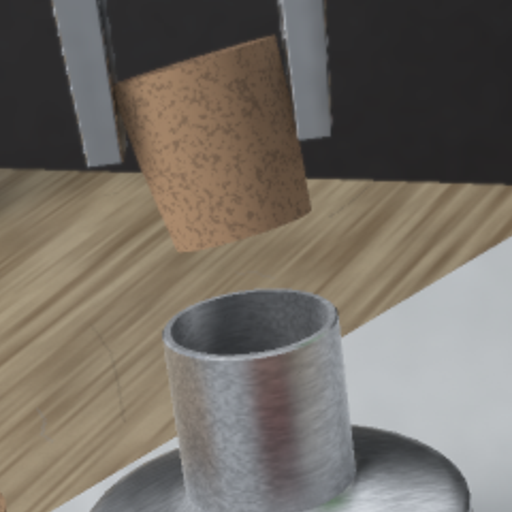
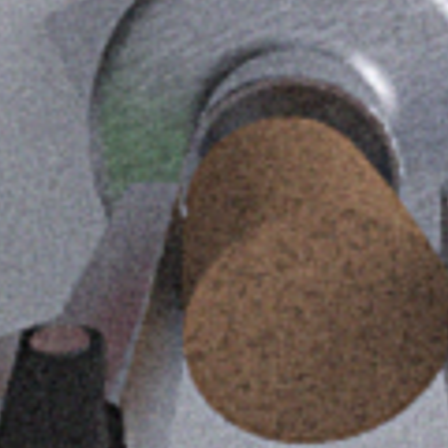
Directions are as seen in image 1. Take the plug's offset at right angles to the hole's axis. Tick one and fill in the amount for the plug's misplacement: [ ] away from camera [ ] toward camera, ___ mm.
Toward camera, 1.1 mm
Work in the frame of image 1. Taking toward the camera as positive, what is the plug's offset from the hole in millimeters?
1.1 mm
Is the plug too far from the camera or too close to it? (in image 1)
Too close to the camera, by 1.1 mm.
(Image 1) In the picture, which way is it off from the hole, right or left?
right
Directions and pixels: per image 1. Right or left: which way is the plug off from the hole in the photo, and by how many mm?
Right, 1.1 mm
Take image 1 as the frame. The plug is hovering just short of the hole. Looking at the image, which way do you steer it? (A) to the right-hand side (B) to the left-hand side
B
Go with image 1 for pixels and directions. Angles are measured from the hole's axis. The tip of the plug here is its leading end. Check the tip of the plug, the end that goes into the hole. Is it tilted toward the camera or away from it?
Toward the camera
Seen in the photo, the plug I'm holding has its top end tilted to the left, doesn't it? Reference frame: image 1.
Yes
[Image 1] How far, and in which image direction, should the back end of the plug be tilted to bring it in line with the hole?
9° to the right
